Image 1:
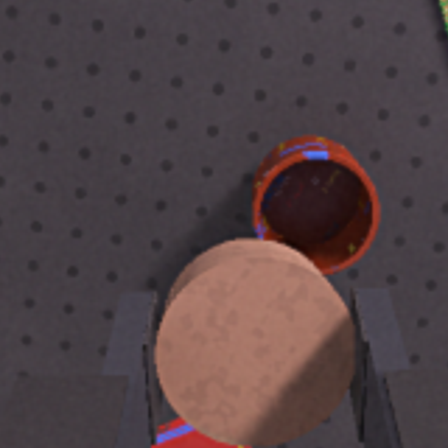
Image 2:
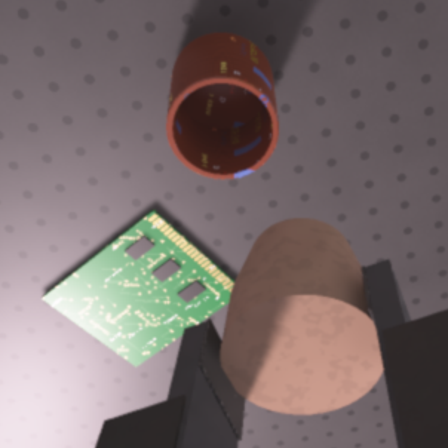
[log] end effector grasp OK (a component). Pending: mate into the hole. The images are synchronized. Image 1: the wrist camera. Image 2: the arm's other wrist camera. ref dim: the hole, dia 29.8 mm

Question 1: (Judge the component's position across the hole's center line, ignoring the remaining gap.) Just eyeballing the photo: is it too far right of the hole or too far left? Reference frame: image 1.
It's too far left.

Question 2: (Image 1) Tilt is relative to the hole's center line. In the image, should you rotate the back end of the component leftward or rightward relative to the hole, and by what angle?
Leftward, 4°
